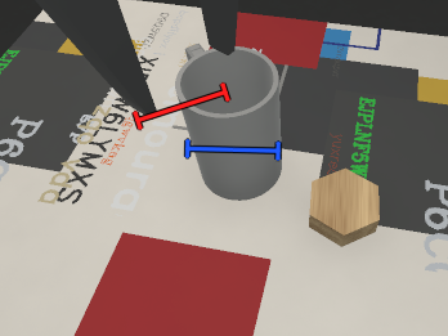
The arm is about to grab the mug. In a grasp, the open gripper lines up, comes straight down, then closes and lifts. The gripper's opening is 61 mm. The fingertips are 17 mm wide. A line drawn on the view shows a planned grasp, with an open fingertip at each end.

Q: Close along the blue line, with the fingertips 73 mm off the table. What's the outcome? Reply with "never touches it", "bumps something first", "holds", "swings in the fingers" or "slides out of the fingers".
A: slides out of the fingers
